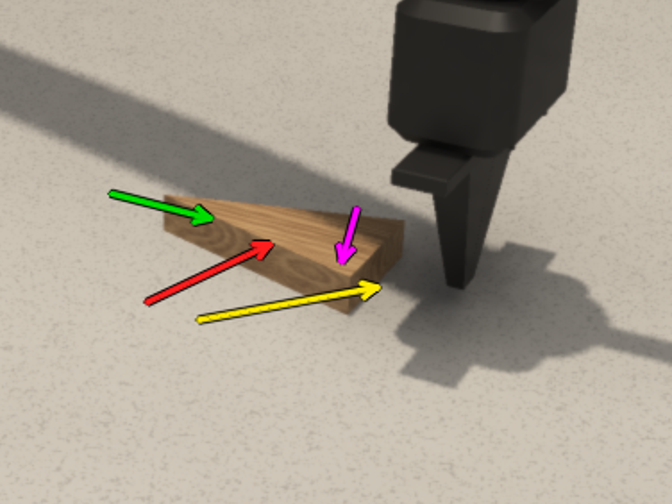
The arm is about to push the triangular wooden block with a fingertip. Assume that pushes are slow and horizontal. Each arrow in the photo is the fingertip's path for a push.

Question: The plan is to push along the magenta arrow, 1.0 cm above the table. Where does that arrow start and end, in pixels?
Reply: From (356, 209) to (341, 261)

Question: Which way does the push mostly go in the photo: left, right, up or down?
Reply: down

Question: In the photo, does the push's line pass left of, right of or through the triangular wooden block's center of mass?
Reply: Right of it

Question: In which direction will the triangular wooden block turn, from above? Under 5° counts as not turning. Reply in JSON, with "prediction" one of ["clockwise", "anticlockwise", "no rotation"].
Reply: {"prediction": "clockwise"}
